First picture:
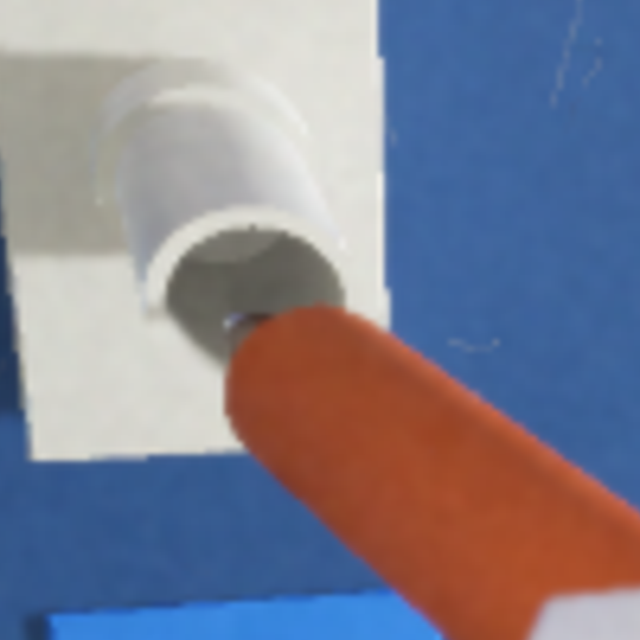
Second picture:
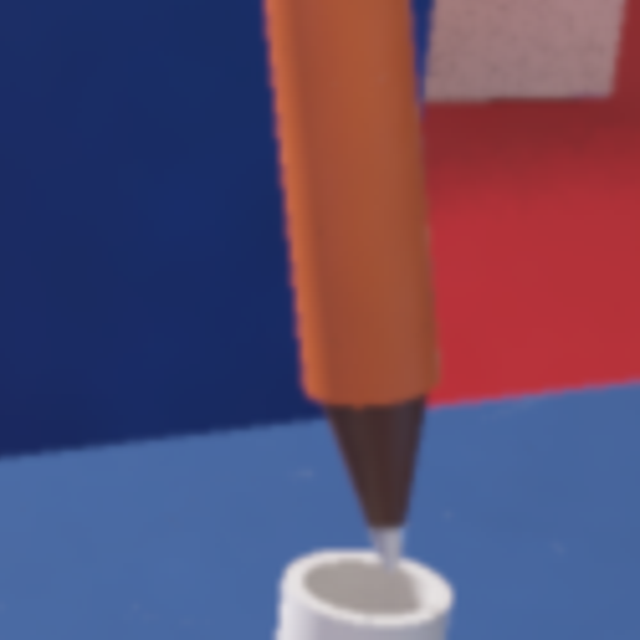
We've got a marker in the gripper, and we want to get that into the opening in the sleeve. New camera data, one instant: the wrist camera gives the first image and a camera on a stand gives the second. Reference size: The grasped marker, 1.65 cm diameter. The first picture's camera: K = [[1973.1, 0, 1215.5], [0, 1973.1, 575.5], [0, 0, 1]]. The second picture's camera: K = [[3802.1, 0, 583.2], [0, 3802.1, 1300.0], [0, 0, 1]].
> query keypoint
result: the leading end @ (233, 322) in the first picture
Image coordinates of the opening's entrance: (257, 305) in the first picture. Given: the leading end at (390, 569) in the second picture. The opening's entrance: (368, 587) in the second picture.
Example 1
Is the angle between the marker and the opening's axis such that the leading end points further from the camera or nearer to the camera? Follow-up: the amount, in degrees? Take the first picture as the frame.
Further, 1 degree
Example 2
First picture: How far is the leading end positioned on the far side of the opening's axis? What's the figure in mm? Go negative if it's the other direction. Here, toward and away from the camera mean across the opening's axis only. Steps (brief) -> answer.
The first picture: leading end at (233, 322), opening at (257, 305)
The second picture: leading end at (390, 569), opening at (368, 587)
Let g be the gap along the axis, d the offset away from the first picture's camera, and s the offset to the right in the first picture
s ≈ -2.6 mm
In the first picture it looks 1.1 mm out along the axis: 0.35 g + 0.94 d + 0.02 s = 1.1
In the second picture it looks 2.6 mm out along the axis: 0.91 g + 0.39 d + 0.11 s = 2.6
Solving: g = 3.1 mm, d = 0.1 mm
Final answer: 0.1
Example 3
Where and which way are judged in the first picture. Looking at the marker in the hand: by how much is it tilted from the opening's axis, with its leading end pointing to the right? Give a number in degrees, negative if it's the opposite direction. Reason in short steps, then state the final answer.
Leading end at (233, 322)
50 mm back along its center line: (426, 480)
If it were straight, that would be at (303, 530)
The difference has a component of 132.2 px to the right
At about 12.9 px/mm, that's 132.2 / 12.9 = 10.2 mm
Its back end leans asin(10.2 / 50) = 12° that way, so its leading end points to the left
Final answer: -12
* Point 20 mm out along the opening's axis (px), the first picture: (283, 375)
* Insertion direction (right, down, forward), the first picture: [-0.49, -0.44, 0.75]
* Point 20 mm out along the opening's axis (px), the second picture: (386, 437)
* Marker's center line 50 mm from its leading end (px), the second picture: (353, 168)
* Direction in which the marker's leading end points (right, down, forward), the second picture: [0.06, 0.84, 0.53]
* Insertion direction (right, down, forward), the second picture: [-0.14, 0.82, 0.56]
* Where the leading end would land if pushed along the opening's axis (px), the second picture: (388, 592)
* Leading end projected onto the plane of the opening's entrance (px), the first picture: (230, 312)
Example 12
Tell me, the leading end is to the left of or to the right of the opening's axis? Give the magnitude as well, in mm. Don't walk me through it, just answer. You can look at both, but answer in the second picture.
Right, 2.5 mm
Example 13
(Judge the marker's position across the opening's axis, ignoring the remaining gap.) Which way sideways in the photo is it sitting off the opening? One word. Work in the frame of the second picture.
right
